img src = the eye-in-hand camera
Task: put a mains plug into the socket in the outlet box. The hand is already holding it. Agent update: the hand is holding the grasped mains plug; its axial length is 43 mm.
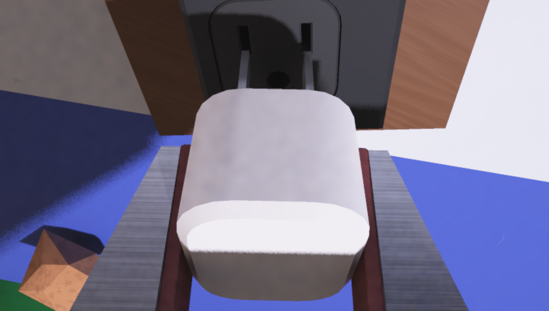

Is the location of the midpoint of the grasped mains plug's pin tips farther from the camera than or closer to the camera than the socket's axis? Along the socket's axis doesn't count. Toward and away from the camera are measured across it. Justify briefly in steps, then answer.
Leading end at [276, 81], socket at [277, 60]
Gap along the axis ≈ 2.8 mm
Pushed straight in, it lands at [276, 73]
Its miss has a component of 12.6 px farther from the camera
Scale that way ≈ 3.67 px/mm
Offset = 12.6 / 3.67 = 3.4 mm
Answer: Farther
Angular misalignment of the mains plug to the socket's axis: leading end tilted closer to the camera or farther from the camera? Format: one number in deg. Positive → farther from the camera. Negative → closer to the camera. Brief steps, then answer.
If it were straight, the mains plug would be seen about 40° from end-on
It's seen about 41° from end-on
Its tail end leans 41 - 40 = 1° farther from the camera, so its leading end points closer to the camera
Answer: -1
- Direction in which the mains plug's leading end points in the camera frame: [0.02, -0.78, 0.62]
